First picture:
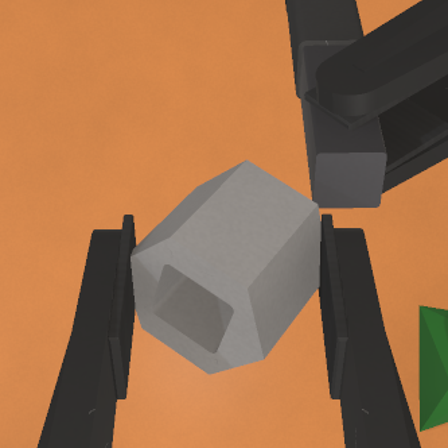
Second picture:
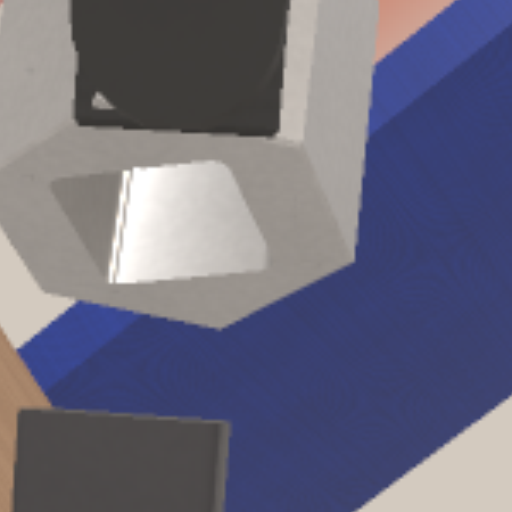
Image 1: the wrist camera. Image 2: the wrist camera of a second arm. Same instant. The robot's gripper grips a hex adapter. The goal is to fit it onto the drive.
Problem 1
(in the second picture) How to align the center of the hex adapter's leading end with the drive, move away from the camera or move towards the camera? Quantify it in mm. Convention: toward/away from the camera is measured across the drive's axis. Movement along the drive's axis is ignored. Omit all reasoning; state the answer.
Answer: 16.2 mm towards

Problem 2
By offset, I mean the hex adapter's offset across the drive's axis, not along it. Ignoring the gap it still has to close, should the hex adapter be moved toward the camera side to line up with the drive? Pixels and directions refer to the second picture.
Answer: Yes

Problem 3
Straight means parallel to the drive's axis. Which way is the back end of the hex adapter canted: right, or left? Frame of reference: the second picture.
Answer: It's canted right.

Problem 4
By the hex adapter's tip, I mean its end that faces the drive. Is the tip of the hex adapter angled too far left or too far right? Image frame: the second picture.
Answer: Too far left

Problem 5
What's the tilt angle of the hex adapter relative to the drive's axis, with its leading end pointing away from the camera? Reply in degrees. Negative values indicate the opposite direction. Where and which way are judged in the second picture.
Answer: -31

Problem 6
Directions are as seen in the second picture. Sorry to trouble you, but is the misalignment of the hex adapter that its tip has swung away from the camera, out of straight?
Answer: No

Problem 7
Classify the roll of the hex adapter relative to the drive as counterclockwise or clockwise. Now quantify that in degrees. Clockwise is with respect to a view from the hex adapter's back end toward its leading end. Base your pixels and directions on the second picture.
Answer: 17 deg clockwise

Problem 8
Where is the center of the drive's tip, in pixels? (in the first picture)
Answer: (349, 181)

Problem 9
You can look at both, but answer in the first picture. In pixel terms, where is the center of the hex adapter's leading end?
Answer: (262, 228)

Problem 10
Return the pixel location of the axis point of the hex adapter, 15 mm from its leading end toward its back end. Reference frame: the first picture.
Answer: (217, 279)

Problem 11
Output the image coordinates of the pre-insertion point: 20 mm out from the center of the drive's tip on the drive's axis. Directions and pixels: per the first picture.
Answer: (361, 253)

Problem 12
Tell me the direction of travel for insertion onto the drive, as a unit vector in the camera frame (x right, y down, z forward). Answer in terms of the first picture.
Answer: [0.01, -0.68, 0.74]

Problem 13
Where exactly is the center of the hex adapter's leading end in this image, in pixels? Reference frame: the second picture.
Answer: (163, 225)

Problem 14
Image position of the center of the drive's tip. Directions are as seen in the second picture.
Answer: (127, 415)

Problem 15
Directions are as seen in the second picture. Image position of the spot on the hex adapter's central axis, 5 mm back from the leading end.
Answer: (171, 167)

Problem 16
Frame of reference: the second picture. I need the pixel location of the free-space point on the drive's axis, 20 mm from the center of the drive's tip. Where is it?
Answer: (151, 97)

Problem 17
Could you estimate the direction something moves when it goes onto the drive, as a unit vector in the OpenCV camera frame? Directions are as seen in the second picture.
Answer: [-0.07, 0.99, 0.13]

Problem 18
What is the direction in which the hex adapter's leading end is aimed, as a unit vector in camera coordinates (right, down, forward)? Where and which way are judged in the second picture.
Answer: [-0.13, 0.91, -0.39]

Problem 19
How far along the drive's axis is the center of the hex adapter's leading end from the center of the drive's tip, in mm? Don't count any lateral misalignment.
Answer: 13.2 mm

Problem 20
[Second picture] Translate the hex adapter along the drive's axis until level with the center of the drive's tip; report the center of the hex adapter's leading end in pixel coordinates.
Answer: (149, 412)

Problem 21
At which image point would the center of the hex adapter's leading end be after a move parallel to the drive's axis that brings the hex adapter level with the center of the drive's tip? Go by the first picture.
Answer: (260, 182)

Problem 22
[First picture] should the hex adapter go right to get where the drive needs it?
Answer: yes
